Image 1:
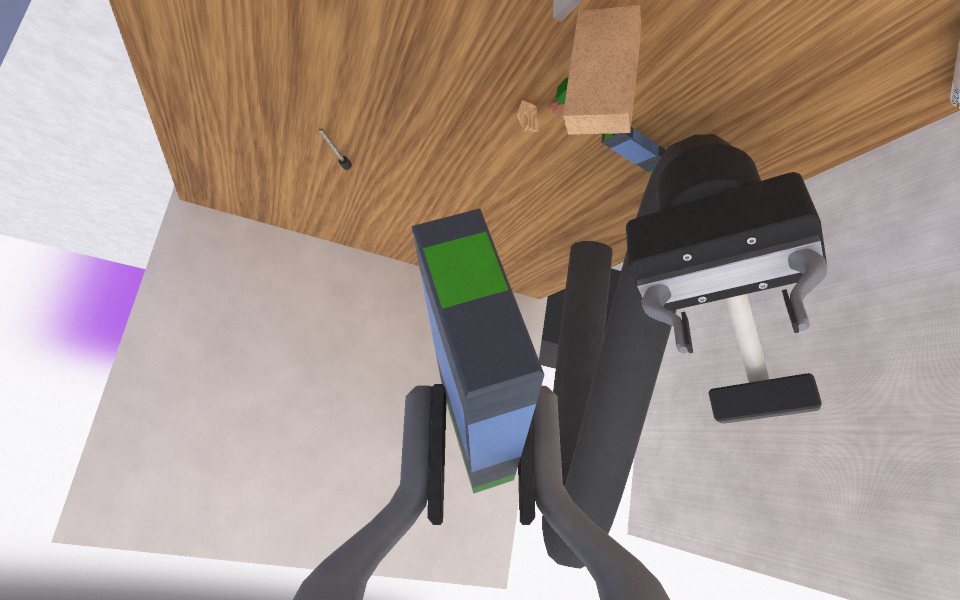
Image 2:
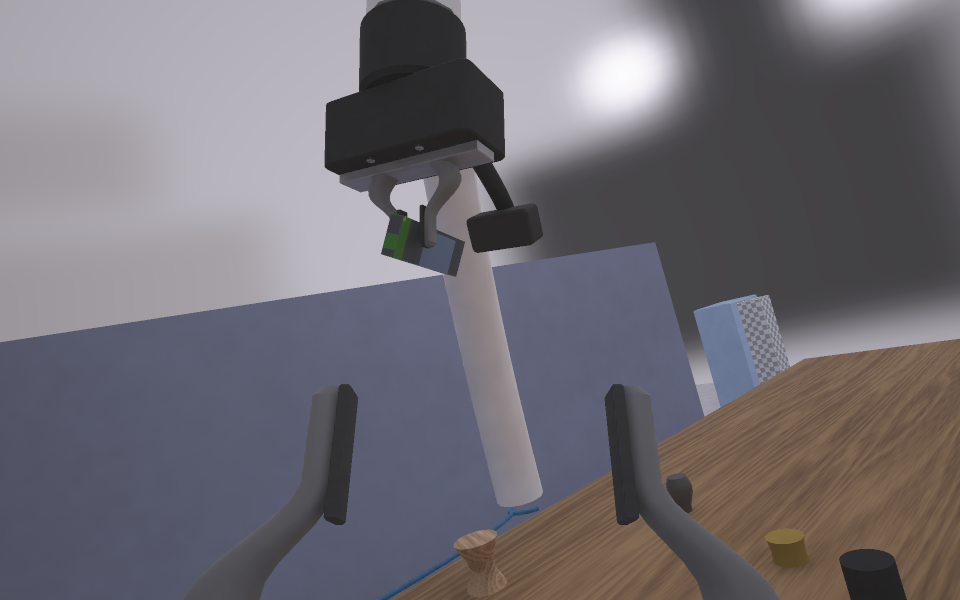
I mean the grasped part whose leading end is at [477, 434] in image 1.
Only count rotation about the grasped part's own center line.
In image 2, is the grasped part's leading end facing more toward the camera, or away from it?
Toward

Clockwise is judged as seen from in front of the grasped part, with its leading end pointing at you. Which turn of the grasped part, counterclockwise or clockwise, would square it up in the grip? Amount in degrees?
18 degrees counterclockwise

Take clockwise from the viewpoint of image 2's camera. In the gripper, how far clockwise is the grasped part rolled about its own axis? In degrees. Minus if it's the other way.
18
